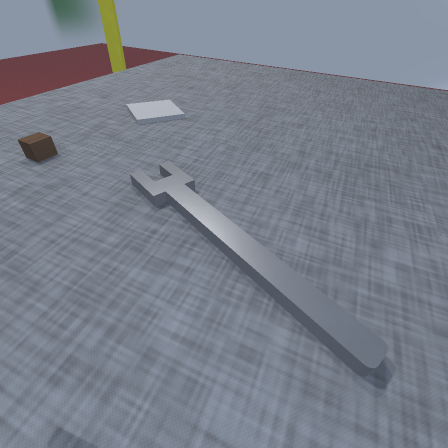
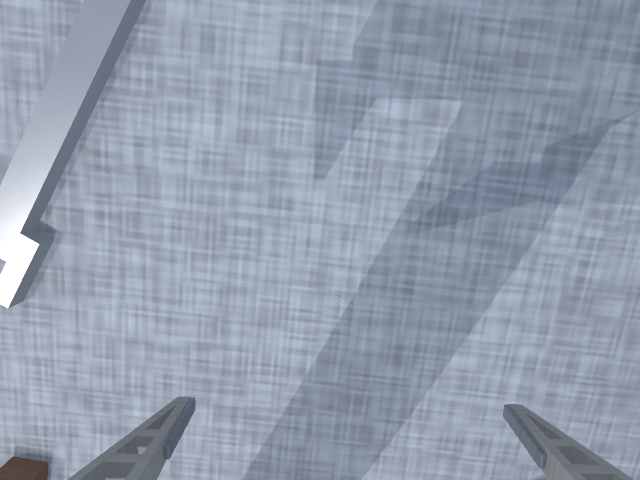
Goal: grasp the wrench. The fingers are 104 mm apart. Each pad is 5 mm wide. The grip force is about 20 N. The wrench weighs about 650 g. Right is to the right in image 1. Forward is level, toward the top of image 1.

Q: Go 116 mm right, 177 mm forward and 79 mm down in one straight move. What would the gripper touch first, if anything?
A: Nothing
